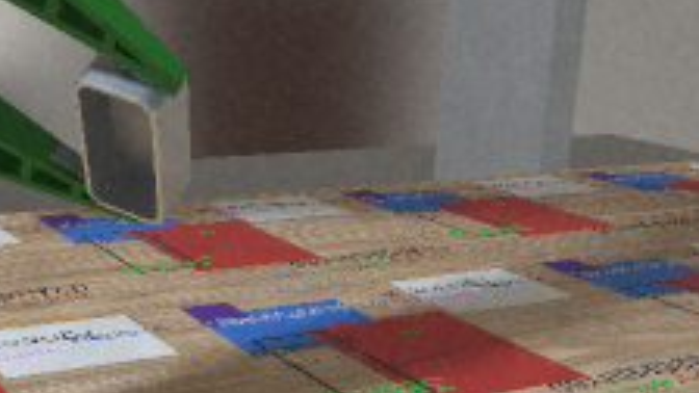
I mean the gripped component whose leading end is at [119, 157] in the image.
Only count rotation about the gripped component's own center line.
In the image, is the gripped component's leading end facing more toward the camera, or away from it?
toward

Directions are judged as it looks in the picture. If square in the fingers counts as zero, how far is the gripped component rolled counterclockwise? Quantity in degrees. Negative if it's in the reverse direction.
+16

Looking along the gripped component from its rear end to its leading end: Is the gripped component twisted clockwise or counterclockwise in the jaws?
clockwise

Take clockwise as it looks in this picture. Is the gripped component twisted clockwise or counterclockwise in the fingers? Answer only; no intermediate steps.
counterclockwise
